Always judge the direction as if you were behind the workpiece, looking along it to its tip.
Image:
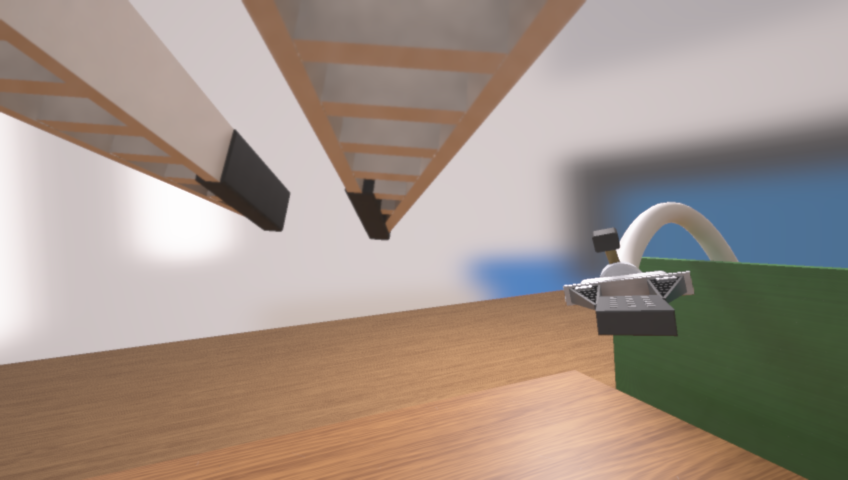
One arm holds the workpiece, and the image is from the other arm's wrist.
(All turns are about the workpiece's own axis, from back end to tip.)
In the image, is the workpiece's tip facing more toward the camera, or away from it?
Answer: Toward
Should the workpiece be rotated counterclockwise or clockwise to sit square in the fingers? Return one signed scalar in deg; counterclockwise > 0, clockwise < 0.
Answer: -4.3
